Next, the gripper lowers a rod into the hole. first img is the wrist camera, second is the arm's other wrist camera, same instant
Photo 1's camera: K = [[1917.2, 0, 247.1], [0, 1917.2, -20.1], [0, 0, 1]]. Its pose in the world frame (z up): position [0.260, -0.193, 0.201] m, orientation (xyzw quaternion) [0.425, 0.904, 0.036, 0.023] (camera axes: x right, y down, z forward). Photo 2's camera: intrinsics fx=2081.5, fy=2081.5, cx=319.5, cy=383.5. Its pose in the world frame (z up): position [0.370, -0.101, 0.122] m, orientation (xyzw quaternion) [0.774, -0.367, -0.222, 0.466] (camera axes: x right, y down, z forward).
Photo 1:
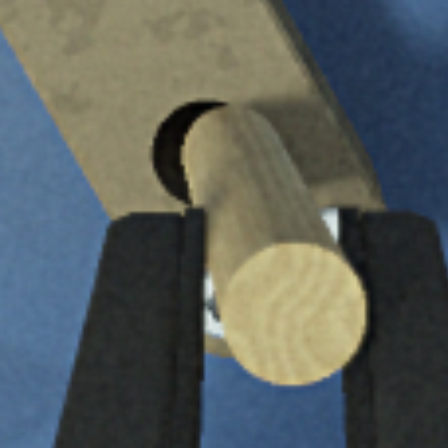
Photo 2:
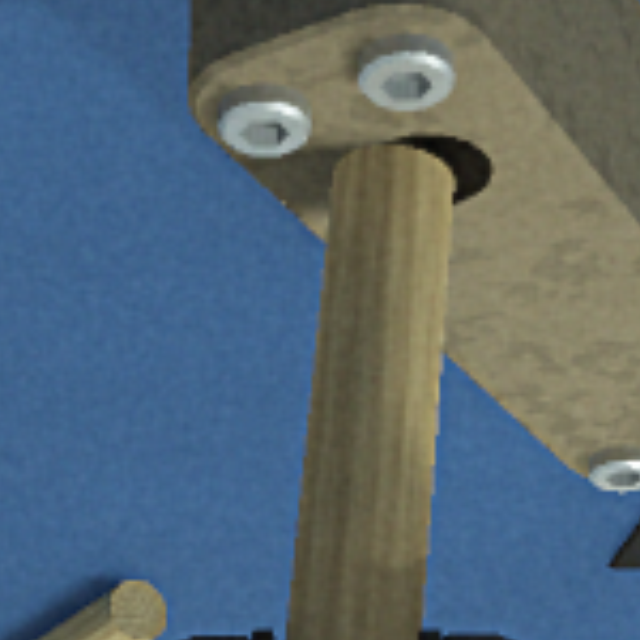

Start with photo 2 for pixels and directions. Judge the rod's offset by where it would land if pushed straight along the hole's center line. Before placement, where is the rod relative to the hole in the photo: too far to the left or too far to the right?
It's too far to the left.
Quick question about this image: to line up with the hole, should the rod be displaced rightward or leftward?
It should be displaced rightward.
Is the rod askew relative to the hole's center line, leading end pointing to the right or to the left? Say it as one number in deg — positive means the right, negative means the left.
5
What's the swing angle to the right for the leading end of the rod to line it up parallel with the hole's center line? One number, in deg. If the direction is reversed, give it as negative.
-5
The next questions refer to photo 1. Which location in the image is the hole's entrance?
[206, 153]
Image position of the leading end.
[231, 154]
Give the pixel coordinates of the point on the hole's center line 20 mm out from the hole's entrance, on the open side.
[197, 202]
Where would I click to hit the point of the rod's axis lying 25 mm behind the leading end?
[256, 217]
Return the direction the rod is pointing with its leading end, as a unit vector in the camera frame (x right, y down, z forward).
[-0.08, -0.08, 0.99]
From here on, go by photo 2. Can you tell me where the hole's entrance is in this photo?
[425, 172]
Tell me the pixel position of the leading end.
[393, 179]
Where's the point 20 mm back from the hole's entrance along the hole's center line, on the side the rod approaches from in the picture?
[432, 440]
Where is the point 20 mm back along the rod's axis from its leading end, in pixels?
[370, 447]
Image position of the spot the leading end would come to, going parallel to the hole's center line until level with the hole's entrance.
[393, 173]
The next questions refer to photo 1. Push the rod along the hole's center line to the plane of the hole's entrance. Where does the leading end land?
[231, 153]
